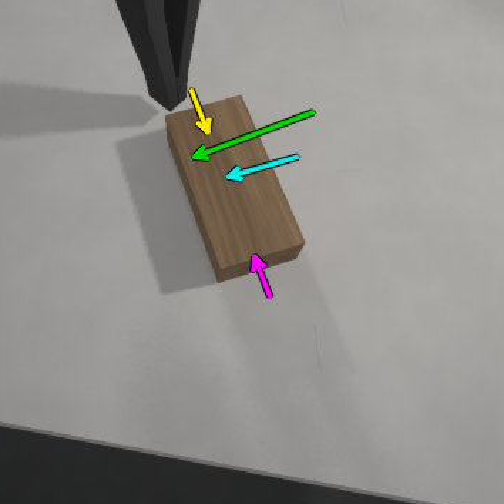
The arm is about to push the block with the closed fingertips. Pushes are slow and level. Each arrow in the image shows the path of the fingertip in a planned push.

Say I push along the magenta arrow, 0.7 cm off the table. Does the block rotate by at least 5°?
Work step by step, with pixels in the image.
The push goes from [269, 296] to [254, 257].
In the image, it goes mostly up.
The center of mass is at [229, 186]. Projected to the push's height, it's at [229, 192].
The push's line passes through the center of mass.
Pushing up, through the center of mass, slides it with almost no turn.
Answer: No
